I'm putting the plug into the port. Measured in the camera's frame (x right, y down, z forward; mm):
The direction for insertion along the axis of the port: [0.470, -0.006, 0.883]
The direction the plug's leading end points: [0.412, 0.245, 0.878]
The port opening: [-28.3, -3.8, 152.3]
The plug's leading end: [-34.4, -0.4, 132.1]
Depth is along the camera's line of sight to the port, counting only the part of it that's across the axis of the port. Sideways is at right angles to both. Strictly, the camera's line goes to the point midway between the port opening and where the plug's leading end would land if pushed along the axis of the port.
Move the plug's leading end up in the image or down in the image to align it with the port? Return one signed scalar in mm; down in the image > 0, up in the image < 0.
-3.2
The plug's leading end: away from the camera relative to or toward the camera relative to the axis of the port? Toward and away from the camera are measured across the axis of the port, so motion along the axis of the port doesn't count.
Toward
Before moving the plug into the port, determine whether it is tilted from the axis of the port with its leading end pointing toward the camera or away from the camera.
Away
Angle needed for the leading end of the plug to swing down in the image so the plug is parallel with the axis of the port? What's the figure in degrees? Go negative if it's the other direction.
-15
